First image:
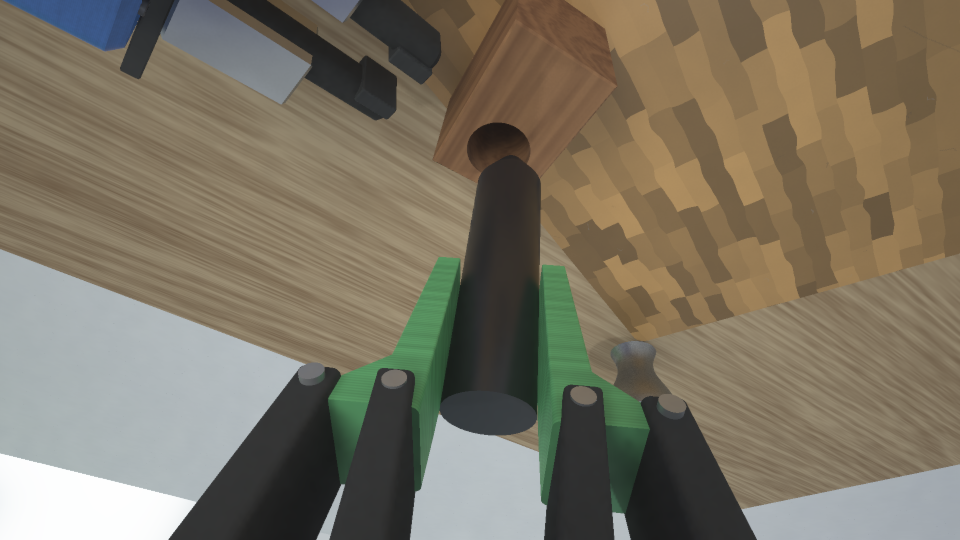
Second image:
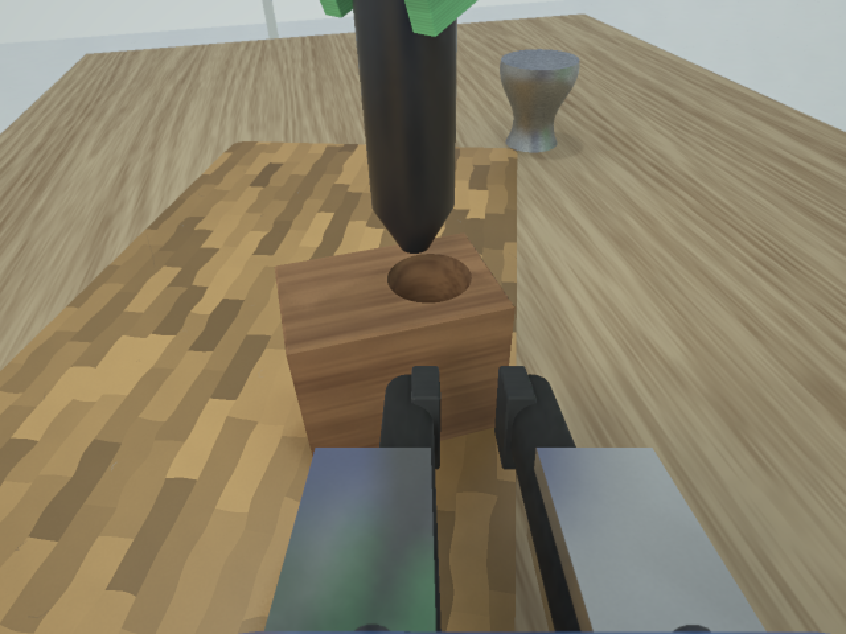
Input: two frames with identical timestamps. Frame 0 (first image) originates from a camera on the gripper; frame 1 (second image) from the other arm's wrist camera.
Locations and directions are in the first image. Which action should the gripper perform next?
Move the held peg 5.5 mm left. Then guide it straight in.
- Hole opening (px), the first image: (498, 151)
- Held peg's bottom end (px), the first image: (511, 165)
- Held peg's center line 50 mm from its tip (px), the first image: (502, 257)
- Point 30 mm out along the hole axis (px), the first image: (492, 198)
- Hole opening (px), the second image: (429, 276)
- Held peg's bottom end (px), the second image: (414, 245)
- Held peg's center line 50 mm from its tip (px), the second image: (407, 66)
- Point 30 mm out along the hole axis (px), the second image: (427, 185)
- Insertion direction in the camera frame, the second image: [0.03, 0.77, 0.64]
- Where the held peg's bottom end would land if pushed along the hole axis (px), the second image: (416, 270)
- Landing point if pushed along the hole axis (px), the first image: (512, 151)
